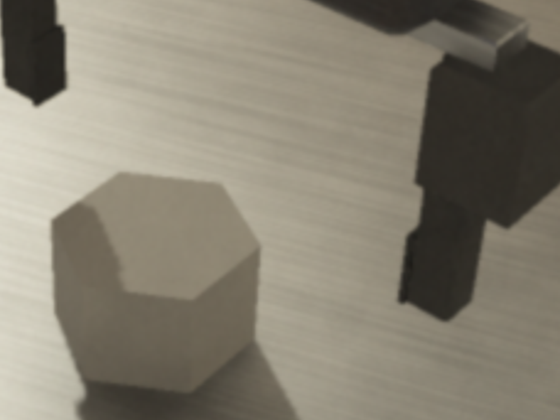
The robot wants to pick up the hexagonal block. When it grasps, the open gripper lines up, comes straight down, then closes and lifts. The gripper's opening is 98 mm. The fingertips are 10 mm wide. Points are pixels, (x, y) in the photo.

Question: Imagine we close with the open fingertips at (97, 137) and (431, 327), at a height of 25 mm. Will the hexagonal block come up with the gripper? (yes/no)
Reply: no
